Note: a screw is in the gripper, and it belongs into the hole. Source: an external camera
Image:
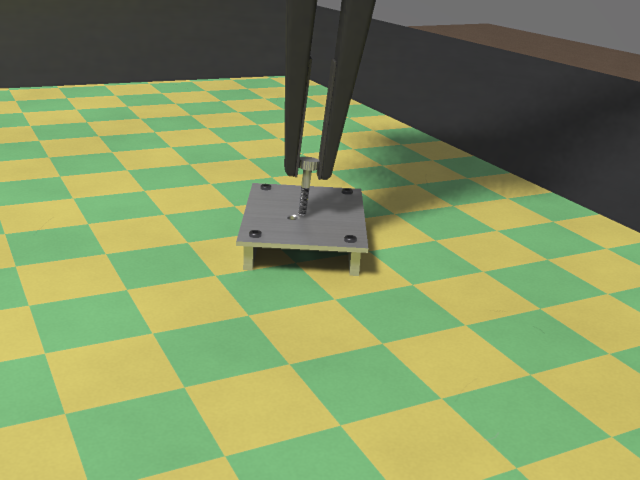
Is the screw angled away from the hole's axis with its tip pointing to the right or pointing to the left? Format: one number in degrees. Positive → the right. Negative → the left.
-4.5

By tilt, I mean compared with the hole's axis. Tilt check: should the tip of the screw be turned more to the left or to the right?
right

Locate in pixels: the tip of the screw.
[301, 213]

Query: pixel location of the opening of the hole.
[292, 217]

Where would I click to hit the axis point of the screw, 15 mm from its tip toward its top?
[307, 171]

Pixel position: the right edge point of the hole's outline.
[298, 217]

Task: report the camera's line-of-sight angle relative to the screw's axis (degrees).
72.2°

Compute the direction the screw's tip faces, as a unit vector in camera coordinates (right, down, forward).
[-0.13, 0.93, 0.33]

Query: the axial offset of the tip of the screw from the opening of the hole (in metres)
0.001 m

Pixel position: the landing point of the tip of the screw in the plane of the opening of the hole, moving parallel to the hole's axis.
[301, 217]

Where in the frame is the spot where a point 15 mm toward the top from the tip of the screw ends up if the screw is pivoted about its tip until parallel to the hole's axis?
[303, 171]

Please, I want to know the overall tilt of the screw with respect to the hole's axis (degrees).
5.5°
